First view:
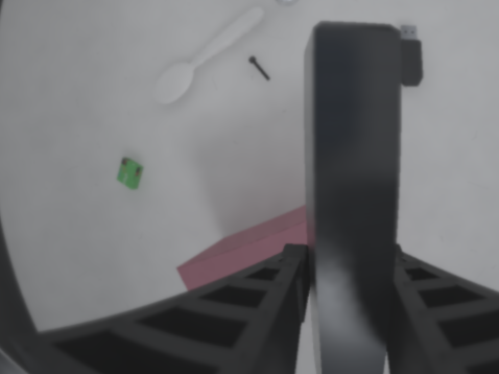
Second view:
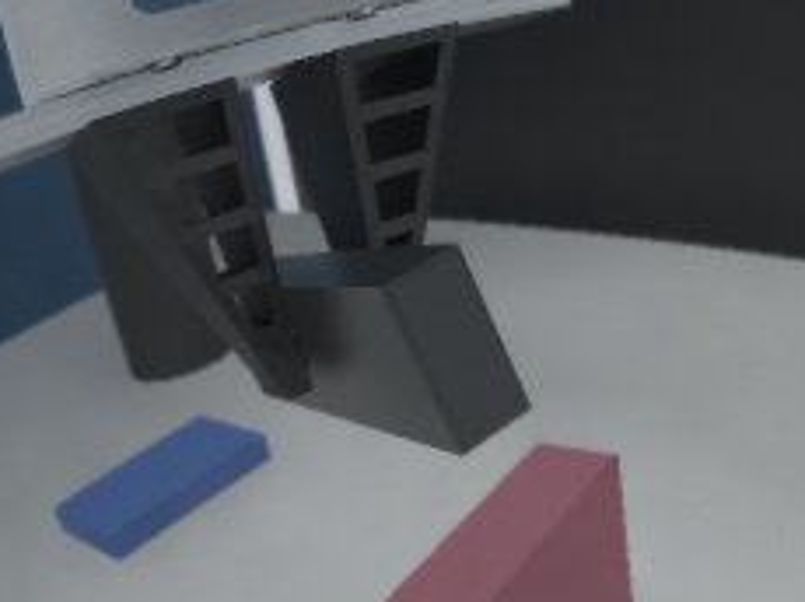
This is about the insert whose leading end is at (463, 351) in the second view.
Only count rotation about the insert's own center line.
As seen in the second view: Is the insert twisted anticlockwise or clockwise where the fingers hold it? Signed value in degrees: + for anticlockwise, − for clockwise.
+10
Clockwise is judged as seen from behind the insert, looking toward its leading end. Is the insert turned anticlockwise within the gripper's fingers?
no
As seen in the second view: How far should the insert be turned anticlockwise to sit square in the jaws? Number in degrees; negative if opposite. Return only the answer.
-10
